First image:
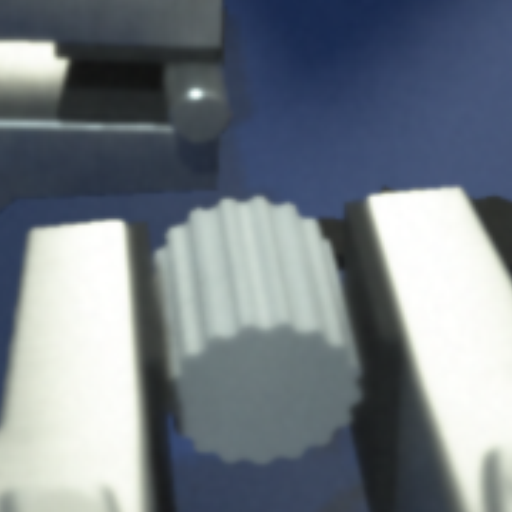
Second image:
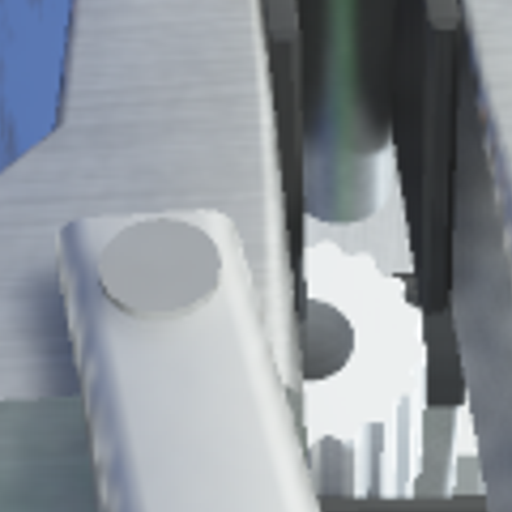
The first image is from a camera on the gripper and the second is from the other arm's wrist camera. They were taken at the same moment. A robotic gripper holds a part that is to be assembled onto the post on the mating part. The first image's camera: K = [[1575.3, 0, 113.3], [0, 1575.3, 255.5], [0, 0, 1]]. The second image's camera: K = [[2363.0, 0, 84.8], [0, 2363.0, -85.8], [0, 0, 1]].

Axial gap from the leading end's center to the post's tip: 17.9 mm
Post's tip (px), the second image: (340, 185)
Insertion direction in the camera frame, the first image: [-0.05, -0.64, 0.77]

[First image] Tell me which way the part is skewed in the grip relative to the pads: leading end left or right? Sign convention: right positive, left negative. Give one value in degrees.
0
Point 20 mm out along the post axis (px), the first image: (224, 268)
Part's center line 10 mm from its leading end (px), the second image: (308, 424)

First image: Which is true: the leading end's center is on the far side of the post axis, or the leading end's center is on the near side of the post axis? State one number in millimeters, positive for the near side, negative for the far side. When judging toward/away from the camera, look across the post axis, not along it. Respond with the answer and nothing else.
-2.1

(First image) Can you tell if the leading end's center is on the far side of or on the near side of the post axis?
Far side
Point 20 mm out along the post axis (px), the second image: (340, 379)
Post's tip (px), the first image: (200, 119)
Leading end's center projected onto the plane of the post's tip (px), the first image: (218, 135)
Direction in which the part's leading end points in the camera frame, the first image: [-0.05, -0.64, 0.77]
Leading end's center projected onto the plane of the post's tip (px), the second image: (302, 163)
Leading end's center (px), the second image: (306, 339)
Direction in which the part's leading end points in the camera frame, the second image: [-0.08, -0.66, -0.74]
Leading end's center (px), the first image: (241, 268)

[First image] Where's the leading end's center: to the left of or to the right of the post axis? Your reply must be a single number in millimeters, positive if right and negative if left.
1.3
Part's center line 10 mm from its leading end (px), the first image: (257, 356)

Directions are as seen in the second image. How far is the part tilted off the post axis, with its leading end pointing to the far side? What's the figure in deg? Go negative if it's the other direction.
0
